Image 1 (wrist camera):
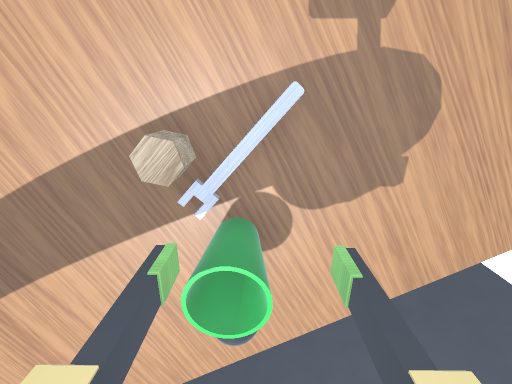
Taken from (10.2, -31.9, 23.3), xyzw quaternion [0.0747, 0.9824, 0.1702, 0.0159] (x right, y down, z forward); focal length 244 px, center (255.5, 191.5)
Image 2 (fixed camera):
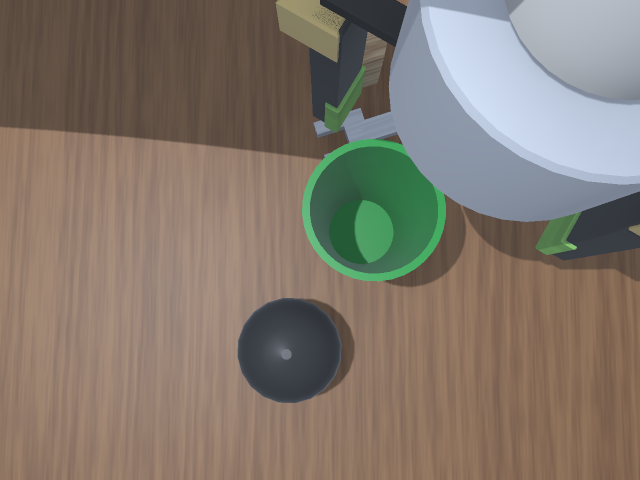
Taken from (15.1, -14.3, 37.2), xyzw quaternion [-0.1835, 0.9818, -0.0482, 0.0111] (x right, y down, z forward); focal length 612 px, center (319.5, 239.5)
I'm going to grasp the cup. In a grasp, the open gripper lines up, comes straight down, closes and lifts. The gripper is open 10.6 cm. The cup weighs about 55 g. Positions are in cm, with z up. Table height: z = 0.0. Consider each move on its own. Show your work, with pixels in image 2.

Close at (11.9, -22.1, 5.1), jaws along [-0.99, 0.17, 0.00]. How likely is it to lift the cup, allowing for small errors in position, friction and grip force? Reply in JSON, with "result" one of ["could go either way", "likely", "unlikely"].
Open fingertips: (346, 135) and (519, 235)
Their height above the table: 5.1 cm
Way in: clear.
The fingers overlap it by 4.5 cm from their tips.
They only catch its edge, so the first finger pushes it aside.
Answer: {"result": "unlikely"}

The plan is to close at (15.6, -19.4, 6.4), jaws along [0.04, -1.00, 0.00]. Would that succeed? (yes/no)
Open fingertips: (316, 301) and (382, 106)
Their height above the table: 6.4 cm
Way in: clear.
The fingers overlap it by 3.2 cm from their tips.
Width at the pads: 6.4 cm
Once gripped, the pads press on it about 10° from head-on.
Weight: about 55 g
Center of mass: (366, 222), 1.2 cm horizontally from the middle of where it's gripped
The pads can hold that.
Answer: yes
